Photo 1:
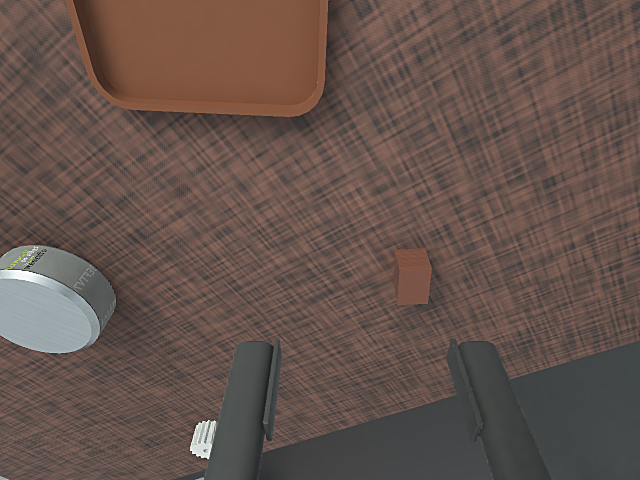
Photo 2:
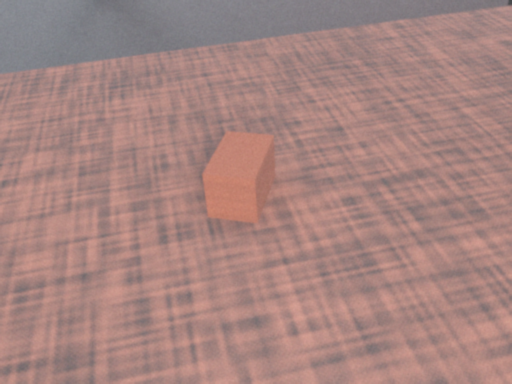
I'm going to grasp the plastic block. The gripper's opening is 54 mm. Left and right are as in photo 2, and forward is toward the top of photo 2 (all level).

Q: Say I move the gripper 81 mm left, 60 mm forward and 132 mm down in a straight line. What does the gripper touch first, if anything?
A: Nothing
